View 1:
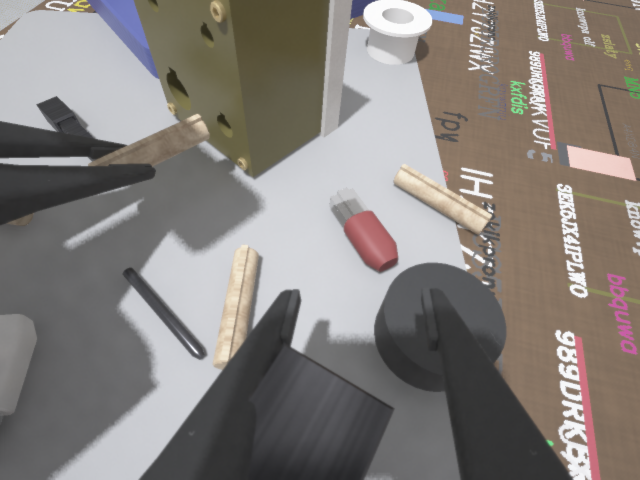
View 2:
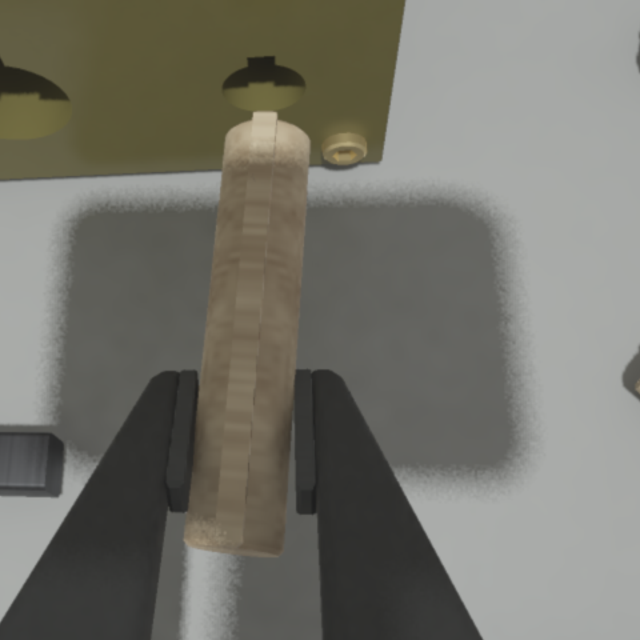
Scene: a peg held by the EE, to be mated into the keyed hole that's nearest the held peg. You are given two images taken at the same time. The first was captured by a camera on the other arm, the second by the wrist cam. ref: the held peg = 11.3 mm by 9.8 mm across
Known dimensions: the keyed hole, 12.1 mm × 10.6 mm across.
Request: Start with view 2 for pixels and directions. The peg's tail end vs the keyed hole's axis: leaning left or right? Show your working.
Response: Tip at (267, 139)
30 mm back along its center line: (246, 391)
If it were straight, that would be at (271, 392)
The difference has a component of 25.0 px left
At about 9.75 px/mm, that's 25.0 / 9.75 = 2.6 mm
Its tail end leans asin(2.6 / 30) = 5° that way, so its tip points right
=> left
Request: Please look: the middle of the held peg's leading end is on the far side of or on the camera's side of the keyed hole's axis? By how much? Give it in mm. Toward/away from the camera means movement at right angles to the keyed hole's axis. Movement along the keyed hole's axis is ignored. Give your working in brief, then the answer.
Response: View 2: tip at (267, 139), keyed hole at (263, 88)
View 1: tip at (203, 127), keyed hole at (224, 126)
Let g be the gap along the axis, d the offset away from view 2's camera, and s the offset to the right in view 2
s ≈ 0.4 mm
In view 2 it looks 5.7 mm out along the axis: 0.83 g + 0.55 d = 5.7
In view 1 it looks -3.7 mm across the axis (down is positive): 0.7 d + 0.71 s = -3.7
Solving: g = 10.6 mm, d = -5.7 mm
=> camera's side, 5.7 mm
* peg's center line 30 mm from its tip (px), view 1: (136, 159)
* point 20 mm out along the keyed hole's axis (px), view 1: (187, 147)
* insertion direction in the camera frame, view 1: [0.68, -0.59, 0.43]
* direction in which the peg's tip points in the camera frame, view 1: [0.74, -0.54, 0.40]
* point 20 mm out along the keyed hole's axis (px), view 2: (265, 233)
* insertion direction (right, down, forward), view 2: [0.04, -0.93, 0.38]
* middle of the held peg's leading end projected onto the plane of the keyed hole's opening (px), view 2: (266, 62)
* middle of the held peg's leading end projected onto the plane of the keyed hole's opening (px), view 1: (223, 116)
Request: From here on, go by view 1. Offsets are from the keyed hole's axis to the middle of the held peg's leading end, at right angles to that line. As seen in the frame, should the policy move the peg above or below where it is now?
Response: Below
